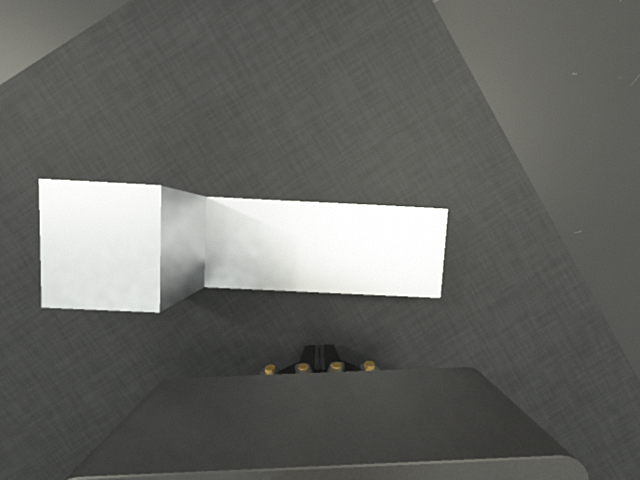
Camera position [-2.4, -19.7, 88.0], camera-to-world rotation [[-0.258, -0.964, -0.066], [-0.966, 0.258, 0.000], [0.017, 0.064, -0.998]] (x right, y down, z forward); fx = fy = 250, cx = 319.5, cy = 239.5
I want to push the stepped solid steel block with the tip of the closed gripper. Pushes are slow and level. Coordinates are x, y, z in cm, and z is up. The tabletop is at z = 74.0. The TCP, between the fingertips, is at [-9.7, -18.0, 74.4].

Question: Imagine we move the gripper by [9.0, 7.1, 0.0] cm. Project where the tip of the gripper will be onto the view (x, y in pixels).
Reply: [149, 236]

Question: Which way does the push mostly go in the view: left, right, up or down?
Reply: left

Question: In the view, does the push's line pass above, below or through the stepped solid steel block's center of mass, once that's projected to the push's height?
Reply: Below it

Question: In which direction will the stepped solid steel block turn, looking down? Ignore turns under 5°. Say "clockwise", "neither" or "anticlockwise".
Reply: clockwise

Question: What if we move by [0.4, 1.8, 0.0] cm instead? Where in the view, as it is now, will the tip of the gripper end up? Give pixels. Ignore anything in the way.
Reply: [286, 361]
